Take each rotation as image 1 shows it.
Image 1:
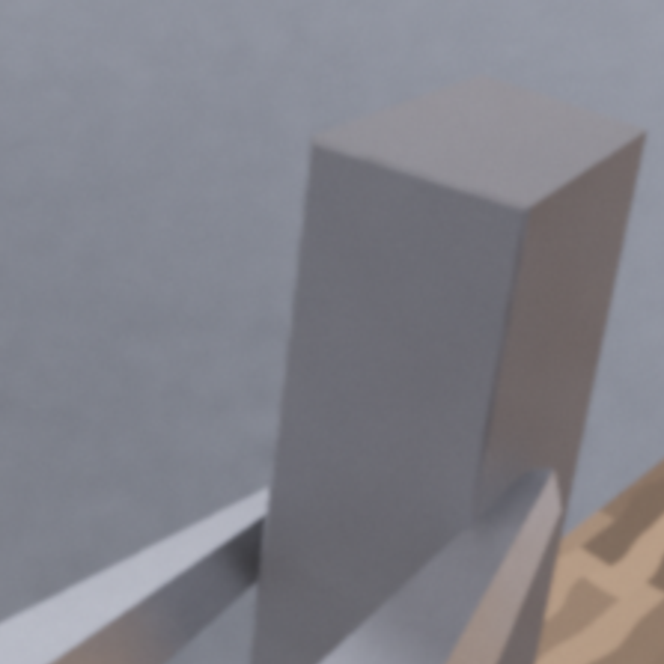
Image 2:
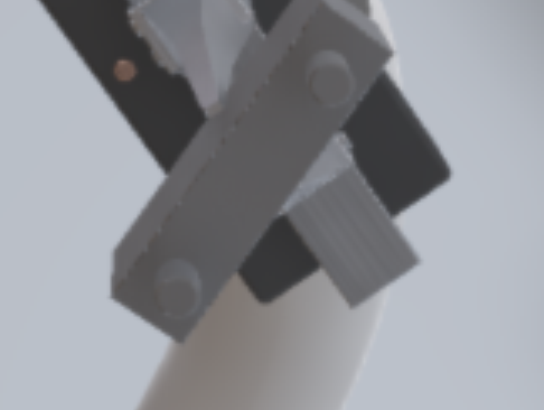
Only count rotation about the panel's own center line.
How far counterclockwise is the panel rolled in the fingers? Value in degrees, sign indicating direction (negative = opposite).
-19
